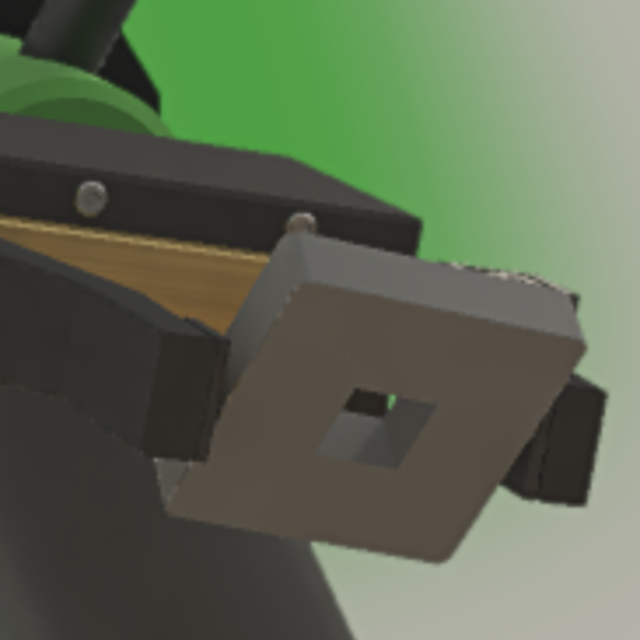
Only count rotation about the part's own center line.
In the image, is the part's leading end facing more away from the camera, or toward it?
toward
